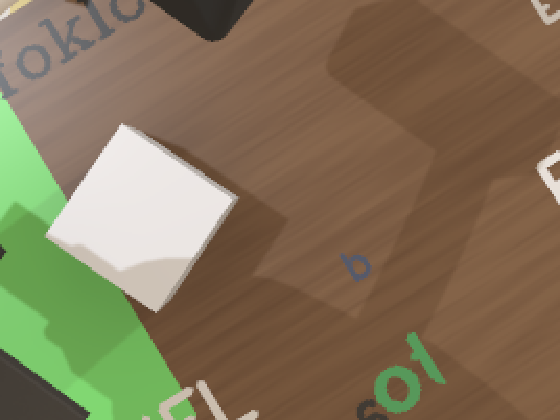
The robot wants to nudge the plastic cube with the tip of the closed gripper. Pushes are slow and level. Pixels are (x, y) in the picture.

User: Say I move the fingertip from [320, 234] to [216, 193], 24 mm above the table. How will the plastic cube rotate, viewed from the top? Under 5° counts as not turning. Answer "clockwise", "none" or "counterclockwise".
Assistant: counterclockwise
